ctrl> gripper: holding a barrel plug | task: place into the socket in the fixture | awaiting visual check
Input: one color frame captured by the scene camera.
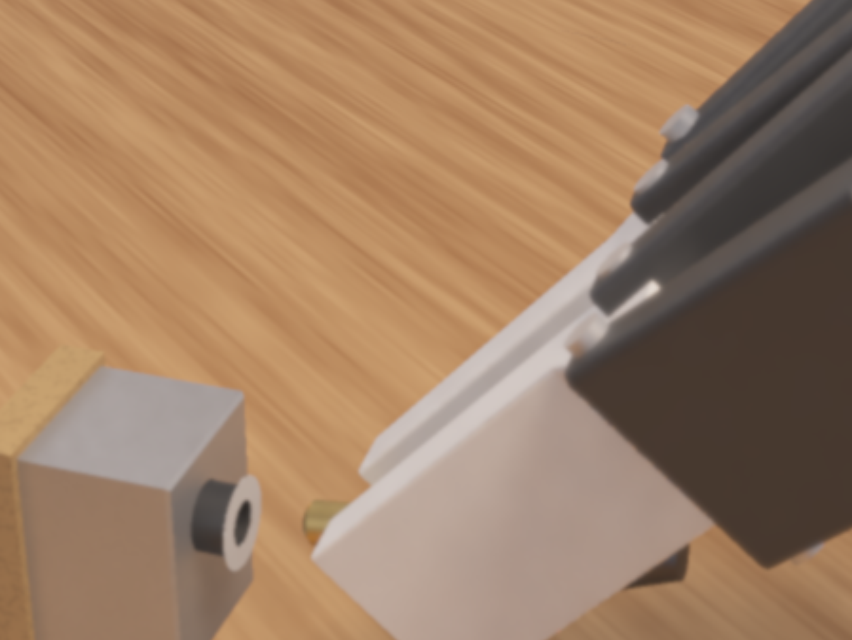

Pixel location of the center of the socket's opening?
(242, 522)
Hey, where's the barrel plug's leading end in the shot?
(308, 522)
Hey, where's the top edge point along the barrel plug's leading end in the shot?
(310, 505)
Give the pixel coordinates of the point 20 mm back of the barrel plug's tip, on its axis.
(471, 535)
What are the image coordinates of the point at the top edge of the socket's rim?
(247, 499)
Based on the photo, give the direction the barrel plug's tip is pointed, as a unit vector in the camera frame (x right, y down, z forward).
[-0.88, -0.02, 0.47]
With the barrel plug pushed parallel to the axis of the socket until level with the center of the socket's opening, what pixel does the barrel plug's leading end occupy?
(243, 508)
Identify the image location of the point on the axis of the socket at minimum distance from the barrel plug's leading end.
(307, 536)
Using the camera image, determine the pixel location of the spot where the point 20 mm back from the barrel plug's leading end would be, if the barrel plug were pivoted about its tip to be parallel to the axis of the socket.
(472, 554)
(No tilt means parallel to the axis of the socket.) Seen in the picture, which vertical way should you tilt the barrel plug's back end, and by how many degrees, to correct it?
Down, 6°
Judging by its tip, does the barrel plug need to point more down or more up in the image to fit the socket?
up
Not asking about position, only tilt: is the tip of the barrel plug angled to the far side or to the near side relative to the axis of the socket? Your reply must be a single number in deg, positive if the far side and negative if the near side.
4
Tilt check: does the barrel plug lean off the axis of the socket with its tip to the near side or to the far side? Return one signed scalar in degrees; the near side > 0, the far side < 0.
-4
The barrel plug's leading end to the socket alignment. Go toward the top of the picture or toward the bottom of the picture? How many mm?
1.6 mm down
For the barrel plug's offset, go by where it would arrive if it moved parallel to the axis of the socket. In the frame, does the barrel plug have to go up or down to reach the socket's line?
It has to go down in the frame.
